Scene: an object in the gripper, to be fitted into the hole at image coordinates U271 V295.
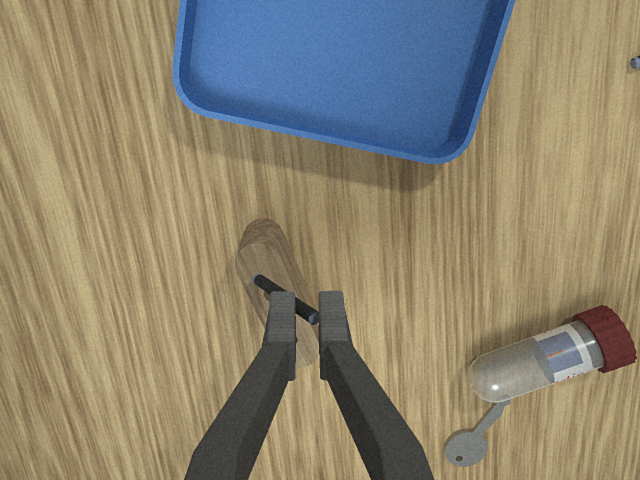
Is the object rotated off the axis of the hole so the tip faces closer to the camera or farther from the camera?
farther
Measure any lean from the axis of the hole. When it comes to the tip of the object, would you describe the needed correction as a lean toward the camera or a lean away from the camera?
Toward
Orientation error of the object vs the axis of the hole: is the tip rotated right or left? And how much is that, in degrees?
29 degrees left
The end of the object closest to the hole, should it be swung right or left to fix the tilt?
It should be swung right.
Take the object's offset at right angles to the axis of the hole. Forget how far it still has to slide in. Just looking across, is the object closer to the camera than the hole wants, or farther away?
closer
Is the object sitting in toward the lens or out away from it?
in
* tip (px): (257, 278)
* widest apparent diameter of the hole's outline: 15 px
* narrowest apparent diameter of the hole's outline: 14 px
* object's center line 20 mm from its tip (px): (281, 295)
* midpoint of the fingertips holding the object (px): (307, 311)
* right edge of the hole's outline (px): (278, 296)
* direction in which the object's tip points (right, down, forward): [-0.54, -0.23, 0.81]
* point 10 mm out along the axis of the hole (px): (270, 306)
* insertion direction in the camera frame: [-0.04, -0.34, 0.94]
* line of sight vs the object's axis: 32 degrees
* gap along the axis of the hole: 7.1 mm
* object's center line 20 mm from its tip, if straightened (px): (253, 301)
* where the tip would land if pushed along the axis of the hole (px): (258, 271)
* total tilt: 30 degrees
